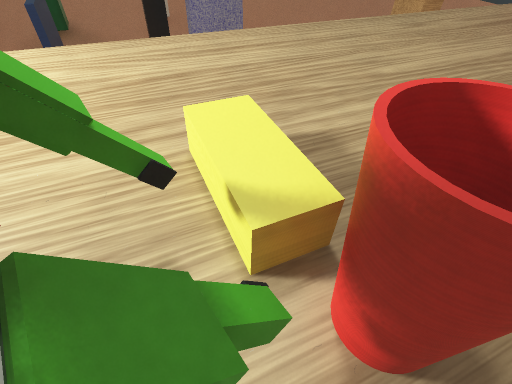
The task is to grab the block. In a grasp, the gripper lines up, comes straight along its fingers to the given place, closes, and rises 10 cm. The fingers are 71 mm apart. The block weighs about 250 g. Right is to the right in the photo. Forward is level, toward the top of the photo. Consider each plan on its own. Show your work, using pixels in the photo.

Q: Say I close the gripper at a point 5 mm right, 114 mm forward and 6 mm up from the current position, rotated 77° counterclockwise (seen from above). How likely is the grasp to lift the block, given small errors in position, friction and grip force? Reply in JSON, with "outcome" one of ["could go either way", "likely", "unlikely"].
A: Open fingertips: [180, 101] and [278, 86]
Their height above the table: 57 mm
Way in: clear.
Between the pads: nothing. They close 17 mm short of it.
Answer: {"outcome": "unlikely"}

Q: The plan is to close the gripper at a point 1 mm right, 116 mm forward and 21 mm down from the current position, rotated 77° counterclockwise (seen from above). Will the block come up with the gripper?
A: Open fingertips: [181, 135] and [271, 118]
Their height above the table: 30 mm
Way in: clear.
The fingers overlap it by 18 mm from their tips.
Width at the pads: 53 mm
Once gripped, the pads press on it head-on.
Weight: about 250 g
Center of mass: [249, 168]
The pads can hold that.
Answer: Yes.

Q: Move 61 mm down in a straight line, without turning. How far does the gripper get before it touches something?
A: Path of the gripper's tip: [206, 228] to [215, 296]
Height above the table: 51 mm to -10 mm
After 49 mm, a finger hits the table at [178, 246].
Answer: About 49 mm
